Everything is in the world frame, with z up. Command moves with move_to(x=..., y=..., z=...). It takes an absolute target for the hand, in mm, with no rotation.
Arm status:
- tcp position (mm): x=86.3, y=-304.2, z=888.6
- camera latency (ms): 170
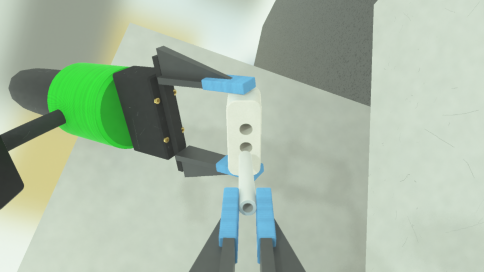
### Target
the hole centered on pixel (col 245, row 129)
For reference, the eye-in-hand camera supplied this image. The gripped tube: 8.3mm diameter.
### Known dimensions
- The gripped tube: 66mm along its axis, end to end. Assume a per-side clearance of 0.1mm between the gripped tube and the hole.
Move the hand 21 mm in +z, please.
move_to(x=86.3, y=-304.2, z=909.6)
